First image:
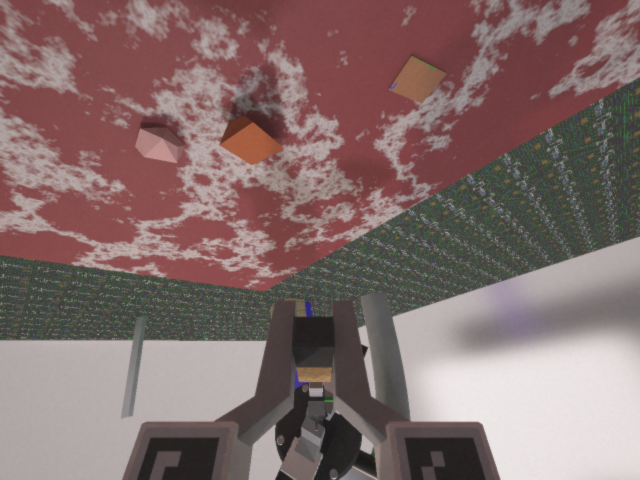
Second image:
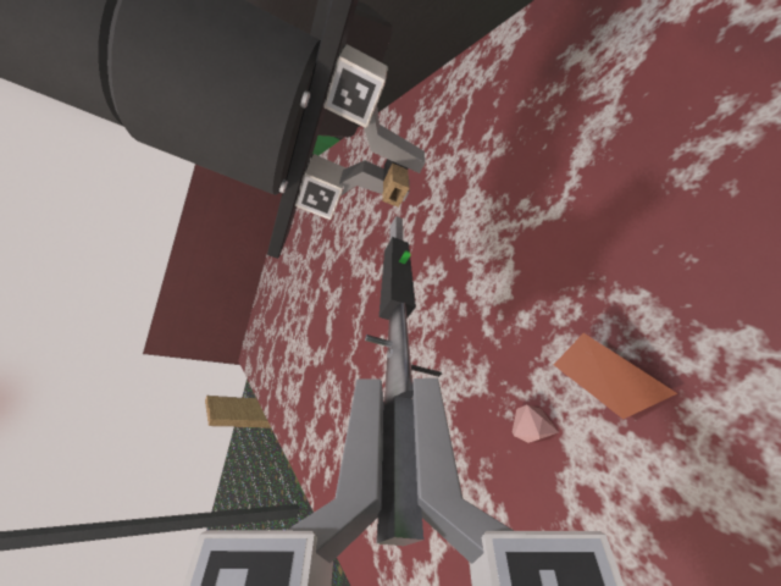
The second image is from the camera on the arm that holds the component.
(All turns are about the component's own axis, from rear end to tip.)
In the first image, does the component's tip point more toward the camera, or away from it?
toward
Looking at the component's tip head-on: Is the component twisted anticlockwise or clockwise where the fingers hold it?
anticlockwise
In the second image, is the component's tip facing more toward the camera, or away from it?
away
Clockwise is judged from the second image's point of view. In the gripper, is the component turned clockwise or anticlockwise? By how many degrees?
clockwise, 27°
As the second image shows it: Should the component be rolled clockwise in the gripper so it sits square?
no
